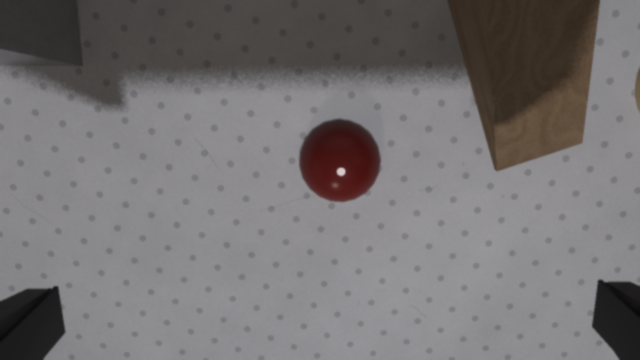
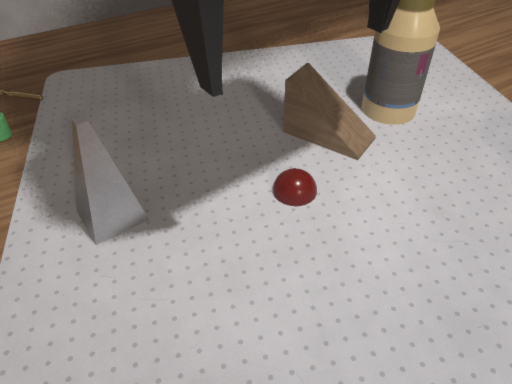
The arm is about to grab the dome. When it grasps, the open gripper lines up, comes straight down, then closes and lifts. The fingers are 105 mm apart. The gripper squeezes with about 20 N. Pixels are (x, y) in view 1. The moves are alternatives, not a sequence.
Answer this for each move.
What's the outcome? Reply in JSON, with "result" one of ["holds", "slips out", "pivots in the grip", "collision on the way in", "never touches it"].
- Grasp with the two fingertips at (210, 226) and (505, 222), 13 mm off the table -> {"result": "never touches it"}
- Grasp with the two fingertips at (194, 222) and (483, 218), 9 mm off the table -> {"result": "never touches it"}
